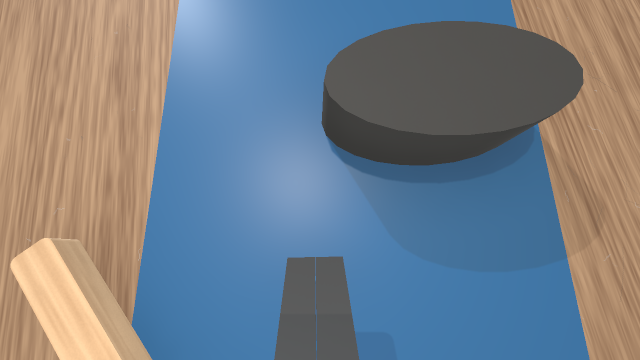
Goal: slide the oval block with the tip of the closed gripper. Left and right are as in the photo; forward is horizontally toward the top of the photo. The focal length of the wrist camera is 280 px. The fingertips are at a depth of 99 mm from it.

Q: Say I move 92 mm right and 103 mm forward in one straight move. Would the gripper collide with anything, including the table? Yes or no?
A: Yes

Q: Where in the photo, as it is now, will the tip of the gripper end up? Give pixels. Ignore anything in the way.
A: [519, 36]
